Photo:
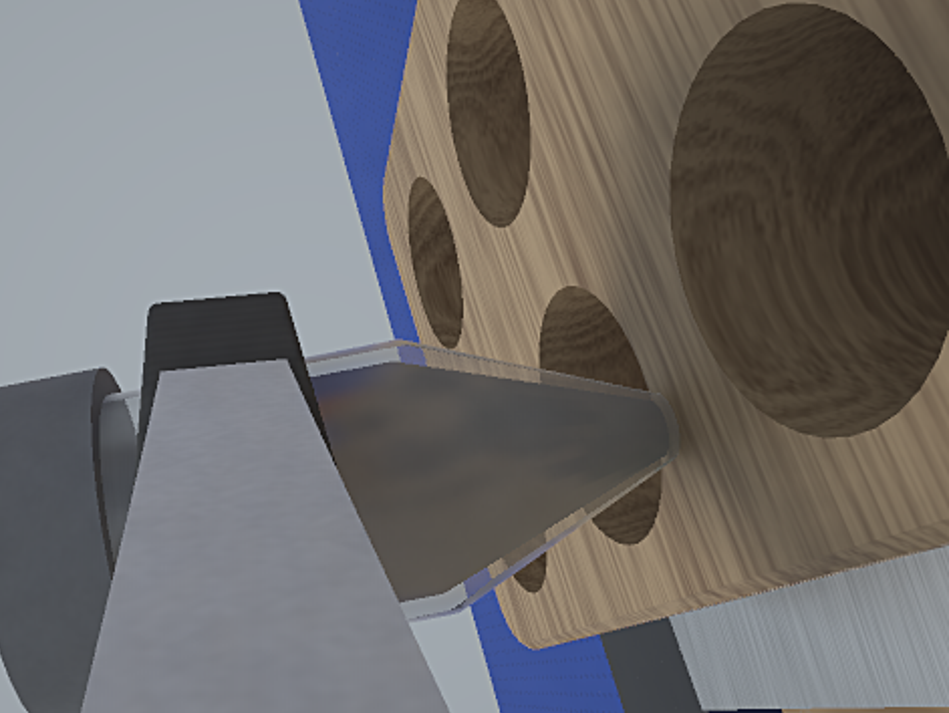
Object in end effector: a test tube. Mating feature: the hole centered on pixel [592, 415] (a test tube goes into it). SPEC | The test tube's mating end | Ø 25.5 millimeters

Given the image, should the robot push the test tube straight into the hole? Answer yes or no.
No. Swing the test tube's back end 3 degrees toward the camera, pivoting on its tip. Shift the test tube 2.7 mm up in the image and 16.2 mm away from the camera. Then slide it straight in.
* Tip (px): (663, 426)
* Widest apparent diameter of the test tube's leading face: 68 px
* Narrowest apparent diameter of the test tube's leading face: 29 px
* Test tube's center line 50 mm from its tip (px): (135, 532)
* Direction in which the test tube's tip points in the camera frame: [0.98, -0.19, 0.05]
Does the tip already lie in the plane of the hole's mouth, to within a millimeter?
Yes
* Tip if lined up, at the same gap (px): (589, 416)
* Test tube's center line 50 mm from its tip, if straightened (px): (134, 547)
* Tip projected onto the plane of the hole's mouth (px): (666, 426)
